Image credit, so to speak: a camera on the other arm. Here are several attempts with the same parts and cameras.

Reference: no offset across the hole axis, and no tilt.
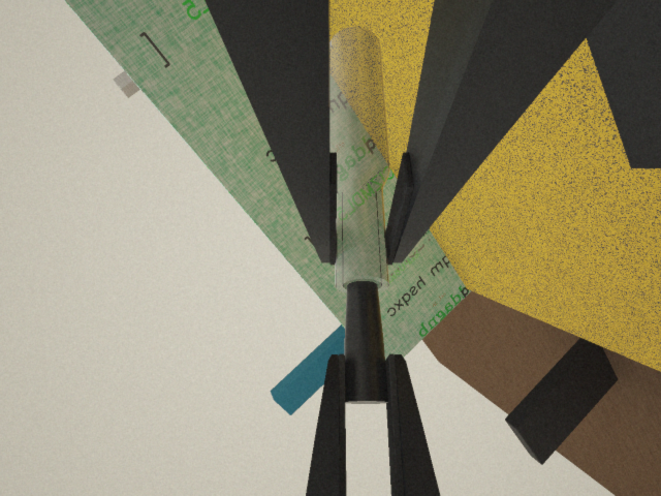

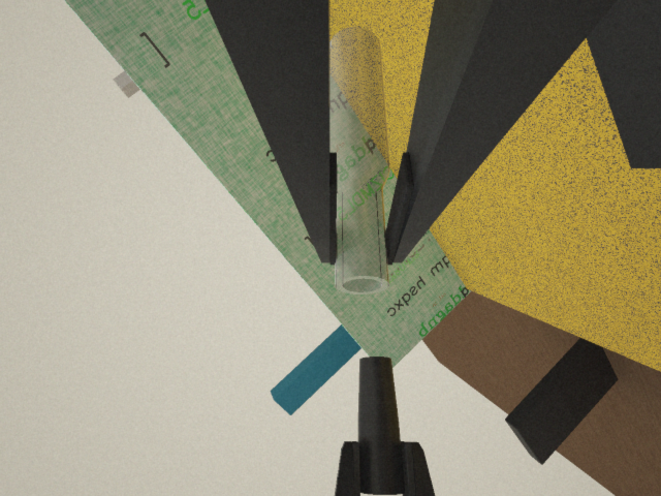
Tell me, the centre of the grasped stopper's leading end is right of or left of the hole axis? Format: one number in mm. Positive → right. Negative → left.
3
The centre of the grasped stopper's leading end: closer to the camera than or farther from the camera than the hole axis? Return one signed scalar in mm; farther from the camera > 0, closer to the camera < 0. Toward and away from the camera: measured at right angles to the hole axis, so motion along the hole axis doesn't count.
5
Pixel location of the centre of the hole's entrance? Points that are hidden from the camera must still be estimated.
(362, 285)
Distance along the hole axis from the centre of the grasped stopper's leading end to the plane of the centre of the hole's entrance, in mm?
21 mm

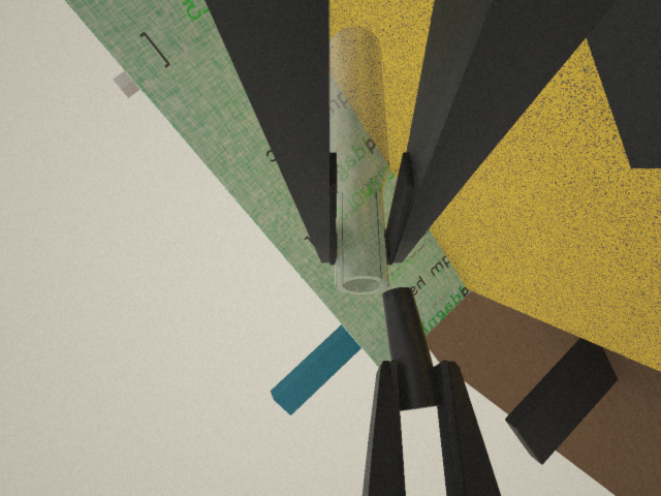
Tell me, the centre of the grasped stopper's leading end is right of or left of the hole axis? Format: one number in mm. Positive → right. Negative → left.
10
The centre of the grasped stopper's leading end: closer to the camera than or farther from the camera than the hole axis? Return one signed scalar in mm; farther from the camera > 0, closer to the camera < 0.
3
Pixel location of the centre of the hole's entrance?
(362, 285)
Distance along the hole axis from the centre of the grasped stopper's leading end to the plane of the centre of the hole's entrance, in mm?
2 mm

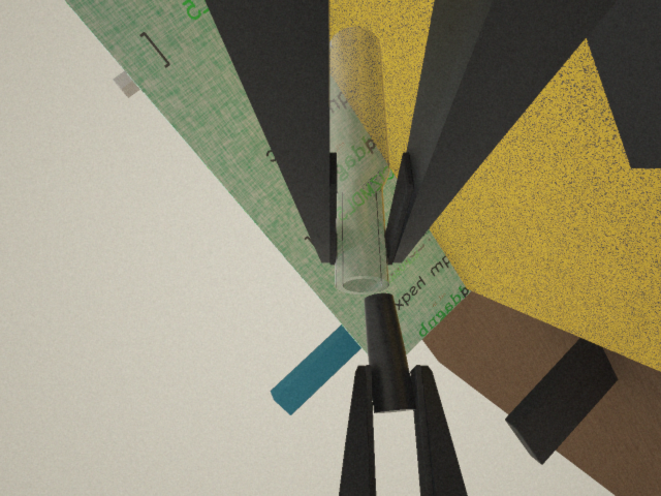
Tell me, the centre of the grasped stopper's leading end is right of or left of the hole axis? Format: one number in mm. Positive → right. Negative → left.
5
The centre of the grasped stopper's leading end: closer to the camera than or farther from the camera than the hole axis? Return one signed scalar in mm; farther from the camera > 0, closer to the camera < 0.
6
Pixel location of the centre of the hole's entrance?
(362, 285)
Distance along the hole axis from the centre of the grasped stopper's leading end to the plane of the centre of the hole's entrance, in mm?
2 mm

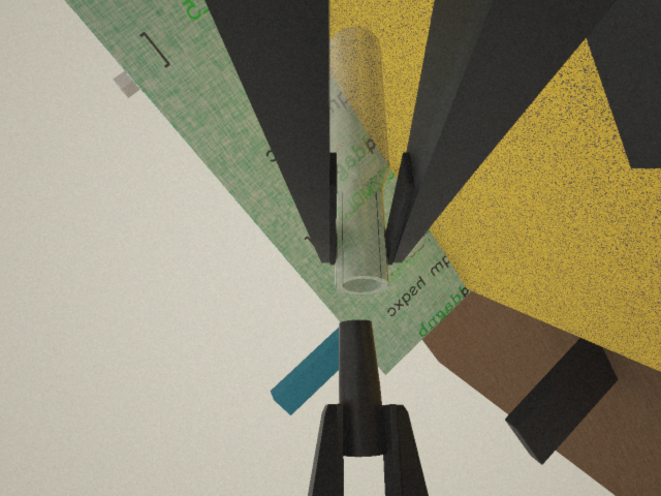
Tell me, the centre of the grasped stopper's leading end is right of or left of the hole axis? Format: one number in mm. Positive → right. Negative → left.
-2
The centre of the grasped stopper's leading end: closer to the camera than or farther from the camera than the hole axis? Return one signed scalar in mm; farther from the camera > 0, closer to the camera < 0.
-3
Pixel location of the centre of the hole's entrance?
(362, 285)
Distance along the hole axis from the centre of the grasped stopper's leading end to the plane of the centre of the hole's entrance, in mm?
12 mm

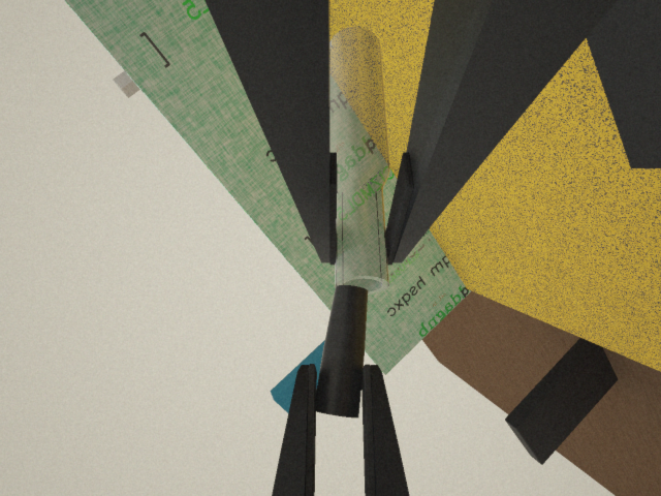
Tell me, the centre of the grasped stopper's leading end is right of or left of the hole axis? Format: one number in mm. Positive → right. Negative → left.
-3
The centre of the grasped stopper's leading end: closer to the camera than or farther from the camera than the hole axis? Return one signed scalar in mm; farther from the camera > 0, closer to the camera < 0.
-7
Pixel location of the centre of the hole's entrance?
(362, 285)
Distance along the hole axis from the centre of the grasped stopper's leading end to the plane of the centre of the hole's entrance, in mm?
4 mm

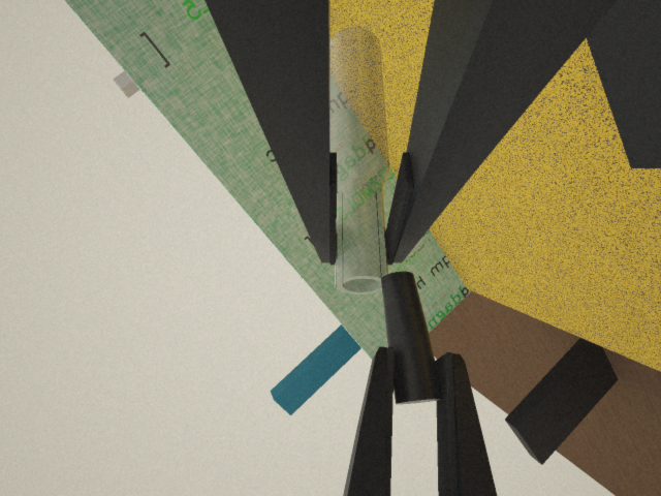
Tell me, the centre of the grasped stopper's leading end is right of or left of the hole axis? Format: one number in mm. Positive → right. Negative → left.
10
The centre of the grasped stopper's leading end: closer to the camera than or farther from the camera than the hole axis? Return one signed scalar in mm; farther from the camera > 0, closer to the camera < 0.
-7
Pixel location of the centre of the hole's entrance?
(362, 285)
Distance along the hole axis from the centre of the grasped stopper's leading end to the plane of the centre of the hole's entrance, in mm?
1 mm

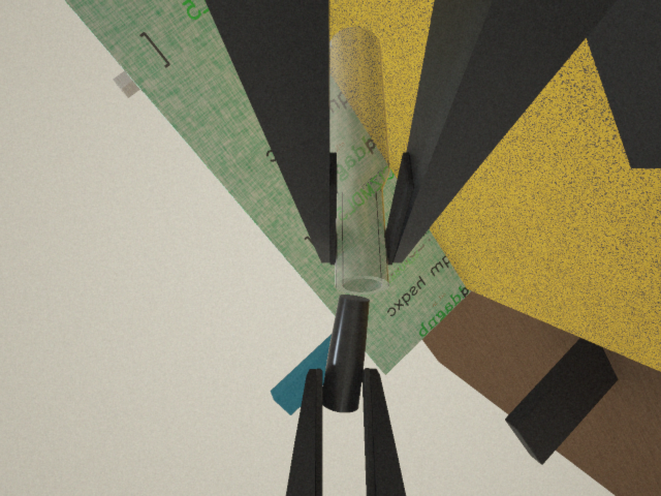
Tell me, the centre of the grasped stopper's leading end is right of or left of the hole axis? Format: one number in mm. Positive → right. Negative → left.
-2
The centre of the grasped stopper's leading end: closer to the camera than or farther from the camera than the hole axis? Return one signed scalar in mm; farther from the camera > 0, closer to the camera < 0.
1
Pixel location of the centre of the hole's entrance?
(362, 285)
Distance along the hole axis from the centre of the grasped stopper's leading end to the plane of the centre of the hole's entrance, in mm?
4 mm
